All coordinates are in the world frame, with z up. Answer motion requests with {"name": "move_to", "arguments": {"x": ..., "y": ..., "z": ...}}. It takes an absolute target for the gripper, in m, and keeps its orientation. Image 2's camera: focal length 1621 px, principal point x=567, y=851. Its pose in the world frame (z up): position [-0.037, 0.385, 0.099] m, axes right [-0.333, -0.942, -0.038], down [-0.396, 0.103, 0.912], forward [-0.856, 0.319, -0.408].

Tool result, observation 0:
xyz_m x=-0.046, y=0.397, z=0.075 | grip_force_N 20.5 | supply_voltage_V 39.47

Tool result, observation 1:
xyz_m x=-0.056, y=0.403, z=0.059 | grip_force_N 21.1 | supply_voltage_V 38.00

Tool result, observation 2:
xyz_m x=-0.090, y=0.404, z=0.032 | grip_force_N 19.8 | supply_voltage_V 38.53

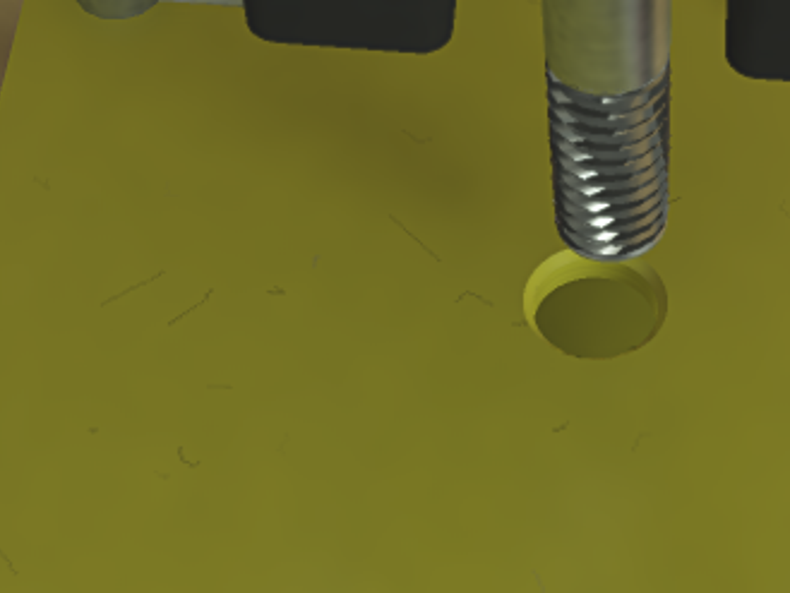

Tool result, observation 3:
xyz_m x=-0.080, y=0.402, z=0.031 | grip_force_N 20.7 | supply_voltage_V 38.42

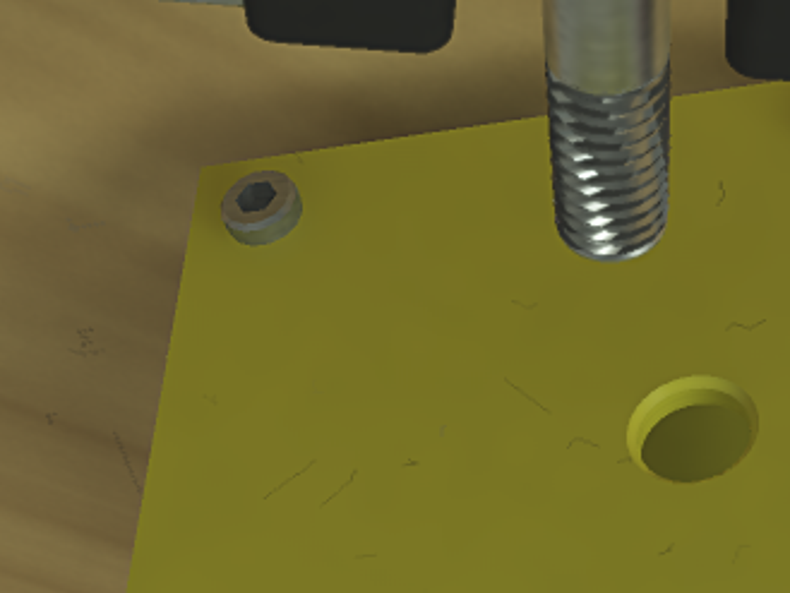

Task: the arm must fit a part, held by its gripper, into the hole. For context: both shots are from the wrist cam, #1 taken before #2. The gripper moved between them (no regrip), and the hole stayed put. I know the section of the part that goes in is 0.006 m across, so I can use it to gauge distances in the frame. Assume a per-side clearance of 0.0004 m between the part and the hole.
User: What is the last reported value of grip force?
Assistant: 20.7 N

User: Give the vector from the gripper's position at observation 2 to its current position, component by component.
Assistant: x=0.010, y=-0.002, z=-0.001
